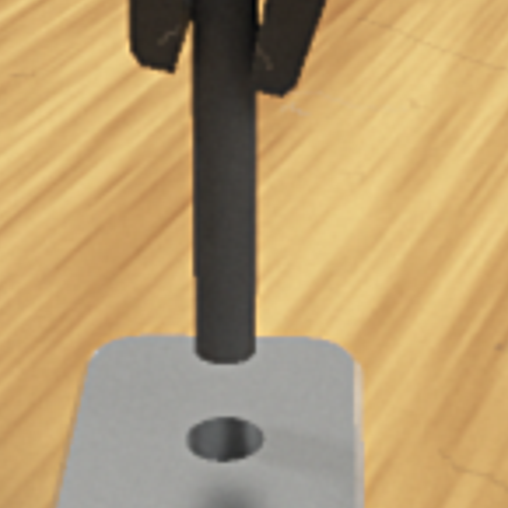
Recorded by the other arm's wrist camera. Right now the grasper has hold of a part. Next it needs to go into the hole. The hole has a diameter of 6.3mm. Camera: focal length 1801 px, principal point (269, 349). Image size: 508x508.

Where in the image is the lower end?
(225, 349)

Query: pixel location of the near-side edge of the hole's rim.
(225, 461)

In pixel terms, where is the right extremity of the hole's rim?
(263, 437)

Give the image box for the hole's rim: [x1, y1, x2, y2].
[185, 417, 263, 461]

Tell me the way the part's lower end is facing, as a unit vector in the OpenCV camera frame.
[-0.01, 0.88, 0.48]

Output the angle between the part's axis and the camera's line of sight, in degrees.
61.3°

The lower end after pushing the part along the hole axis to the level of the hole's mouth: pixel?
(227, 430)

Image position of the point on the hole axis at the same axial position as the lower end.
(222, 358)

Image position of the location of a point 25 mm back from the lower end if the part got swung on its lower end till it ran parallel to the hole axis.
(217, 52)

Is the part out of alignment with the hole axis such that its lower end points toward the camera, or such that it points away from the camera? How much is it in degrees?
toward, 3.1°

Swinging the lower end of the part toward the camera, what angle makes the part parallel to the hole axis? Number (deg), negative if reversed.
-3.1

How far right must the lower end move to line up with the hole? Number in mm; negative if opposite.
0

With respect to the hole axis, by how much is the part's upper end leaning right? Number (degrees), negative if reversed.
1.2

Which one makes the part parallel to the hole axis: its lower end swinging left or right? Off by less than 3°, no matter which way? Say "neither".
neither

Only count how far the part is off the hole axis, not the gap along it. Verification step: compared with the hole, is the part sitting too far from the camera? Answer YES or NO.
YES

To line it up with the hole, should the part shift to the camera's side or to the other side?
the camera's side

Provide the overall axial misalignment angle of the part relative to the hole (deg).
3.3°
